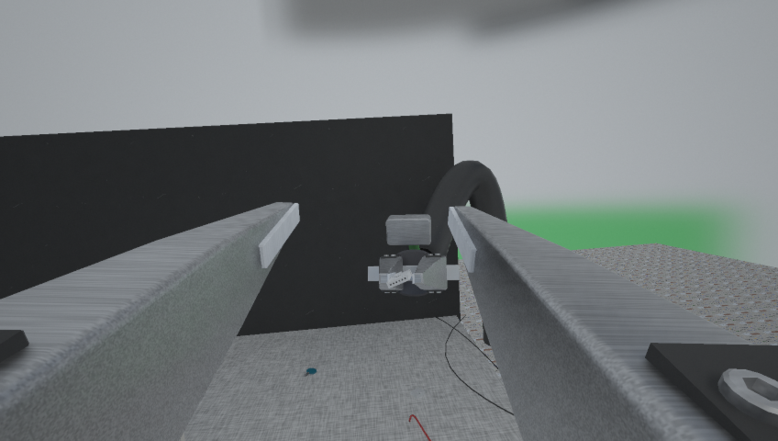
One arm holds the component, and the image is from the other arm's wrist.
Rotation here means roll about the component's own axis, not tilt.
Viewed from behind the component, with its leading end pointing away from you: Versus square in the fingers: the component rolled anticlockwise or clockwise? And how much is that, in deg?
22 degrees clockwise
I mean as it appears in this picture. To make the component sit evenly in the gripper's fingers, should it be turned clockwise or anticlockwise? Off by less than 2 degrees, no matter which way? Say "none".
clockwise
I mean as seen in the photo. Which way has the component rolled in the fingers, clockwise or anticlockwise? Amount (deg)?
22 degrees anticlockwise
